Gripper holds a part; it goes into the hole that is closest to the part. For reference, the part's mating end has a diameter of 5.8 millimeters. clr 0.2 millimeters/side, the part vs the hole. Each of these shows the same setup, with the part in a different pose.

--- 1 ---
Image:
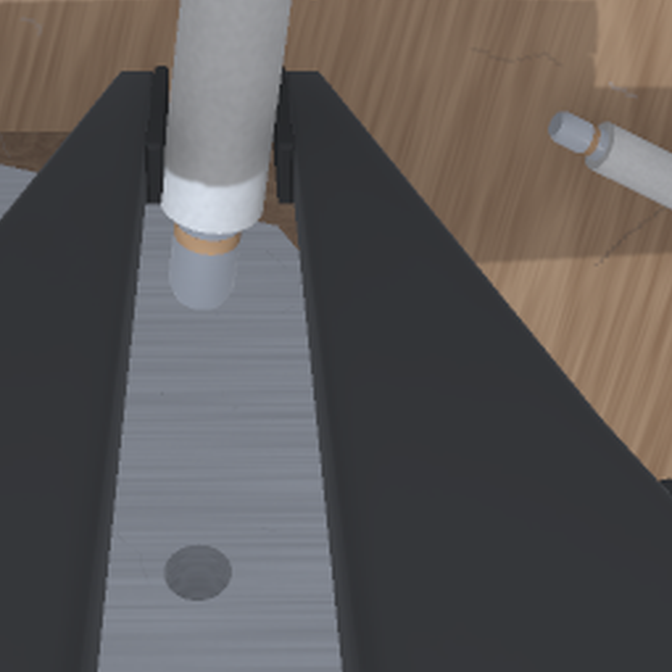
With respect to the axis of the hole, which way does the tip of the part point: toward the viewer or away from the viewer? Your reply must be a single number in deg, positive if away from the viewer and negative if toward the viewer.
4
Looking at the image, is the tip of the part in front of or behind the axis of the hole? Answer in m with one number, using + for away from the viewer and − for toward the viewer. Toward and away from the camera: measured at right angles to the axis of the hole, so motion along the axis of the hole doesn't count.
0.0019
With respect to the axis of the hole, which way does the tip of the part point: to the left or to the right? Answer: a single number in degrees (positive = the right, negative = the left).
-6
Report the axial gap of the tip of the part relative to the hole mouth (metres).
0.0270 m

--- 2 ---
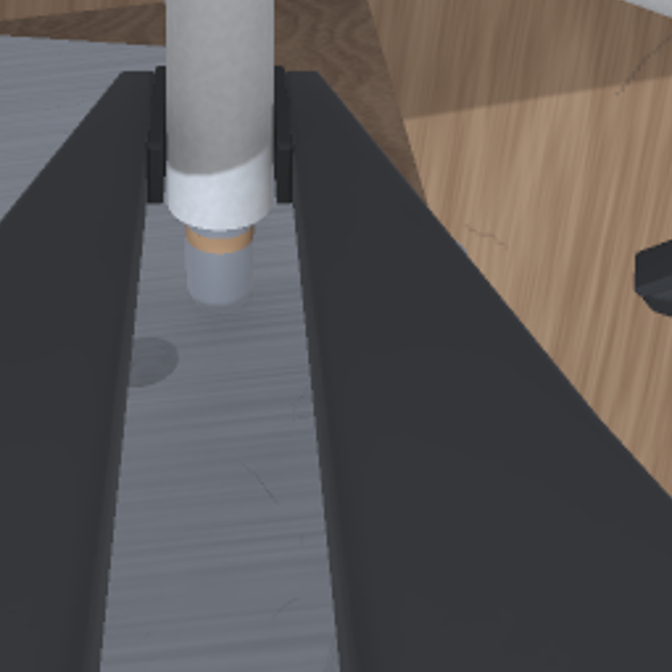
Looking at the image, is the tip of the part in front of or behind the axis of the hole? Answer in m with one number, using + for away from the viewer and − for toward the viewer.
0.0042
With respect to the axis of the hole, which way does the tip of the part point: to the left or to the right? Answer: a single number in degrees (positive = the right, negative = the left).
-7
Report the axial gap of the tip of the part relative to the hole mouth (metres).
0.0019 m
